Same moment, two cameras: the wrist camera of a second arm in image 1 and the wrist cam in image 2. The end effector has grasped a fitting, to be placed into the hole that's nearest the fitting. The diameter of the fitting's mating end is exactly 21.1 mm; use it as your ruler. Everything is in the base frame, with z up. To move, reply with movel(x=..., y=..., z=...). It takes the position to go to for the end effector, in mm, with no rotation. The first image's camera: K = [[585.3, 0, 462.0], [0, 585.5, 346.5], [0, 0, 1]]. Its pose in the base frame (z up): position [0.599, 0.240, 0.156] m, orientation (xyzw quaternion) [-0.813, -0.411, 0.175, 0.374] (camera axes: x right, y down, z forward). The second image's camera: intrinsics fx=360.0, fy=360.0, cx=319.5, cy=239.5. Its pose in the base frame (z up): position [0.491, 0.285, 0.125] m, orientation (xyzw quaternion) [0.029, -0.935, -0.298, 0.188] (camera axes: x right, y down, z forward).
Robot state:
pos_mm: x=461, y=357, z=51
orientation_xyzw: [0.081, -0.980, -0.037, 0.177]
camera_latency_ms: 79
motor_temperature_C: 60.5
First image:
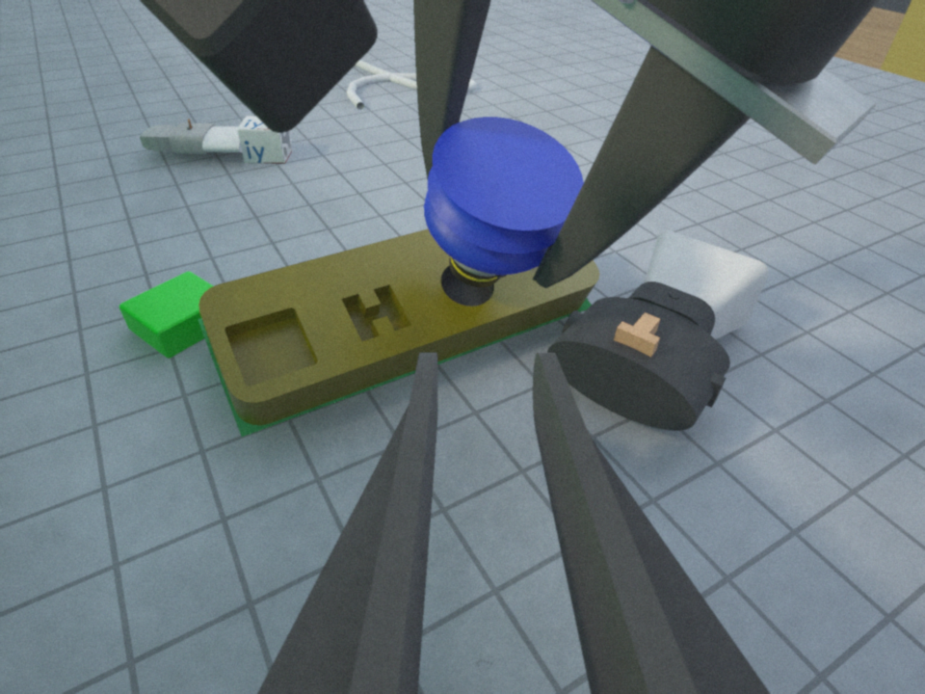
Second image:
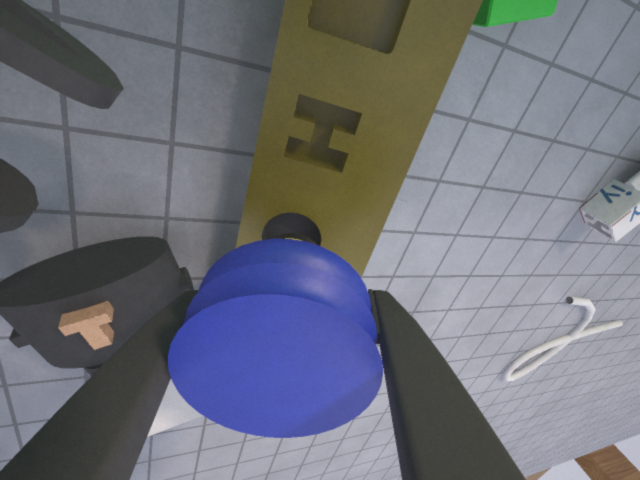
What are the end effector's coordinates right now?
x=461, y=357, z=51

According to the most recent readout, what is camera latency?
79 ms
